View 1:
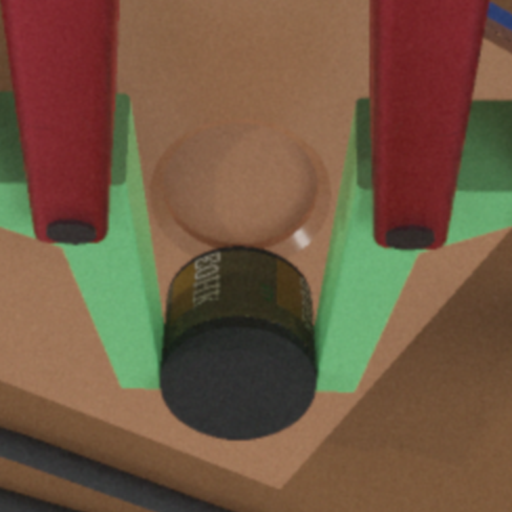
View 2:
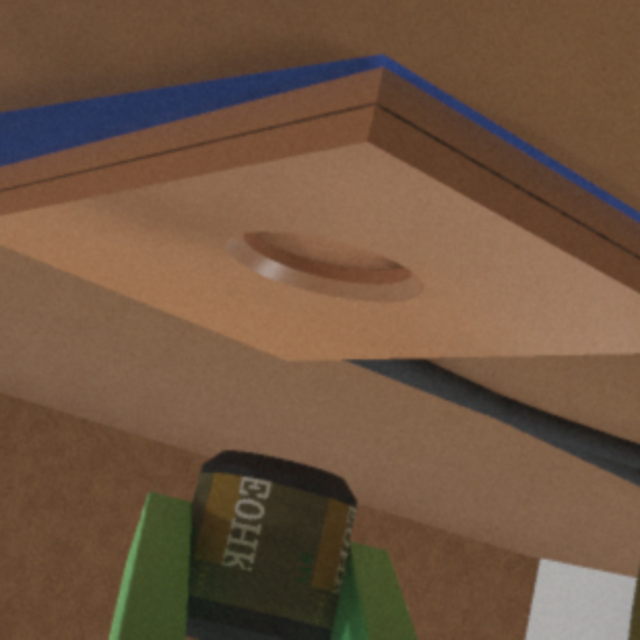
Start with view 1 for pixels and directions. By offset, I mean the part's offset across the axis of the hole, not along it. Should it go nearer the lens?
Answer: No

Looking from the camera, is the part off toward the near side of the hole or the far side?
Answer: Near side

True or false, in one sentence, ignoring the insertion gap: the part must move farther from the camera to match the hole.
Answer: True, it must move farther from the camera.
